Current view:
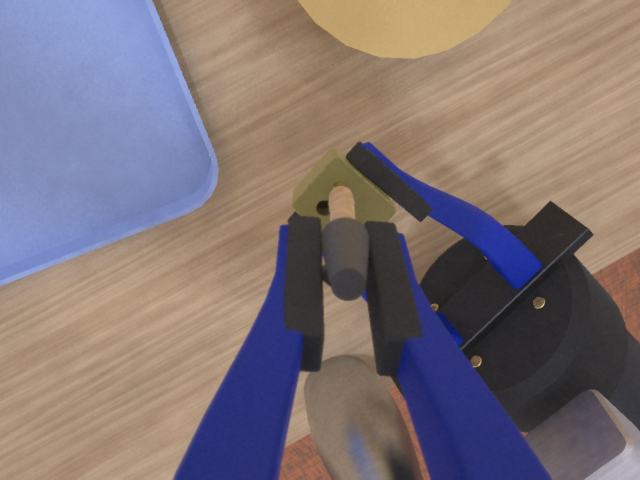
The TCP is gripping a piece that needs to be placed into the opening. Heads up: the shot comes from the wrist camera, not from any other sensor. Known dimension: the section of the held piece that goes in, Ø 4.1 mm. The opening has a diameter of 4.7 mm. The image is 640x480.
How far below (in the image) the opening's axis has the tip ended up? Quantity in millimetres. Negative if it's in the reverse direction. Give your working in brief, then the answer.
Tip at (340, 187), opening at (324, 208)
Gap along the axis ≈ 1.5 mm
Pushed straight in, it lands at (339, 186)
Its miss has a component of 21.4 px toward the top of the picture
Scale that way ≈ 3.36 px/mm
Offset = 21.4 / 3.36 = 6.4 mm
=> -6.4

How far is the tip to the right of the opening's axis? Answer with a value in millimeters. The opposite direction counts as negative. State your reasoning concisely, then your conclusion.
Tip at (340, 187), opening at (324, 208)
Gap along the axis ≈ 1.5 mm
Pushed straight in, it lands at (339, 186)
Its miss has a component of 15.3 px right
Scale that way ≈ 3.44 px/mm
Offset = 15.3 / 3.44 = 4.4 mm
=> 4.4

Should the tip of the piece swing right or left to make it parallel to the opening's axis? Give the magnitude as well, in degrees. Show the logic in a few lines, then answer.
Tip at (340, 187)
50 mm back along its center line: (344, 240)
If it were straight, that would be at (357, 240)
The difference has a component of 13.2 px left
At about 4.98 px/mm, that's 13.2 / 4.98 = 2.7 mm
Its back end leans asin(2.7 / 50) = 3° that way, so its tip points right
=> Left, 3 deg
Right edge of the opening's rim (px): (332, 208)
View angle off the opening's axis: 15 deg
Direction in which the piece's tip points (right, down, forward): [0.01, -0.30, 0.96]
